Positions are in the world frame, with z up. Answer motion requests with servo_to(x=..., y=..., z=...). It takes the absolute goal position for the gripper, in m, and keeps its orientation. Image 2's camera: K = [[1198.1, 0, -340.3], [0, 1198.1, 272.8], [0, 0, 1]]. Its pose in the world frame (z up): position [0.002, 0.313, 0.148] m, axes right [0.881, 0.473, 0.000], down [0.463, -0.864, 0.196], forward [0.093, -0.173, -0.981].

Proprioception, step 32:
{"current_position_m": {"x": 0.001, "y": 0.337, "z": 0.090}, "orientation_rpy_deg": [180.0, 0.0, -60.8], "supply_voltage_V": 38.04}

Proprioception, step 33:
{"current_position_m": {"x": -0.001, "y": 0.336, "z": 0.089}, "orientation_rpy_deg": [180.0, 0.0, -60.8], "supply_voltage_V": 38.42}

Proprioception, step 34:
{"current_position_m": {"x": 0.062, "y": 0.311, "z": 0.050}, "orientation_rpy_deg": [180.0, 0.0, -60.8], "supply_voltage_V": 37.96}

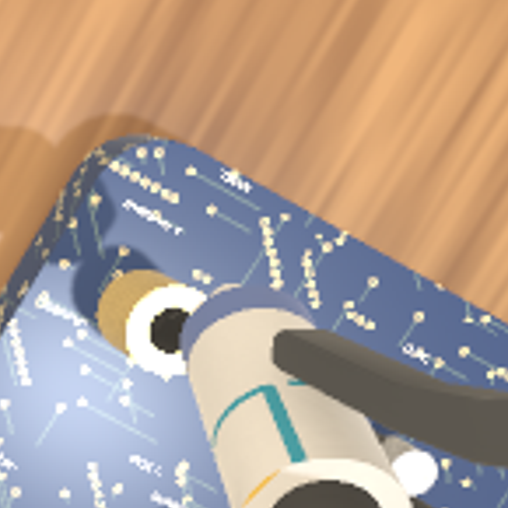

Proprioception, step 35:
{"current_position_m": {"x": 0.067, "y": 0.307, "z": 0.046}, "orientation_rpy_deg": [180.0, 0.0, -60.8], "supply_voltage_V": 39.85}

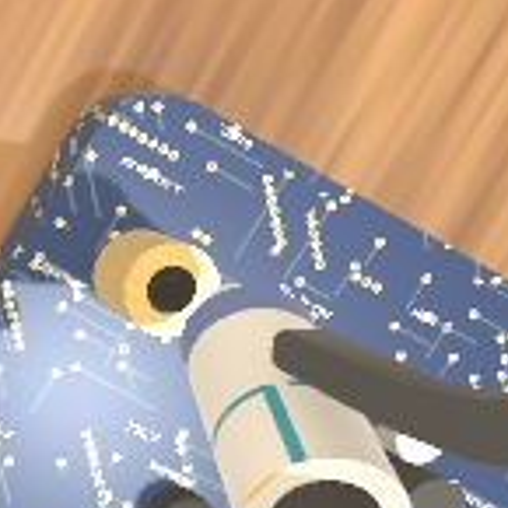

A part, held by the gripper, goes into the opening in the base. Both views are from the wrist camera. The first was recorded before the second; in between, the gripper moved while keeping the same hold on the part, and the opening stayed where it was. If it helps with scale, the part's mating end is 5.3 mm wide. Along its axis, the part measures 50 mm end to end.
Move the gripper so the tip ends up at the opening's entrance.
servo_to(x=0.064, y=0.305, z=0.040)
